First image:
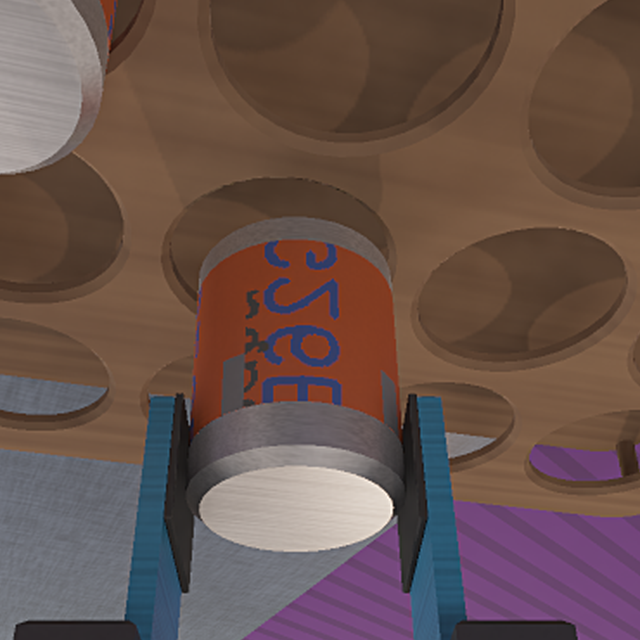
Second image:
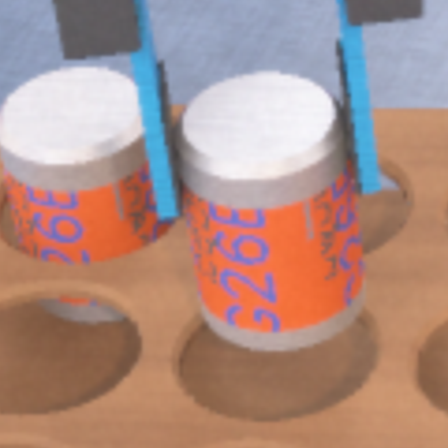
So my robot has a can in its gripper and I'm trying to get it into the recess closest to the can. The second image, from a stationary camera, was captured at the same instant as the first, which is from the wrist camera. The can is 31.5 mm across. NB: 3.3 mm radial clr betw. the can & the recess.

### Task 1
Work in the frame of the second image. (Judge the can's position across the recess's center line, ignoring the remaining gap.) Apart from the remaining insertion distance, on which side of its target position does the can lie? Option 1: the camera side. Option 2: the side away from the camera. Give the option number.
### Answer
2

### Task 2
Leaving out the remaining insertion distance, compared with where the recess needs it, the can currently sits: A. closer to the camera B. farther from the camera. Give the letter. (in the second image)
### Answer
B

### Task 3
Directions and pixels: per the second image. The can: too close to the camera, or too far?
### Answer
Too far

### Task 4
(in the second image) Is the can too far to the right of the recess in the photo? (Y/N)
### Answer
Y

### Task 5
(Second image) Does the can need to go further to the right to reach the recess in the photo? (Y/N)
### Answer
N
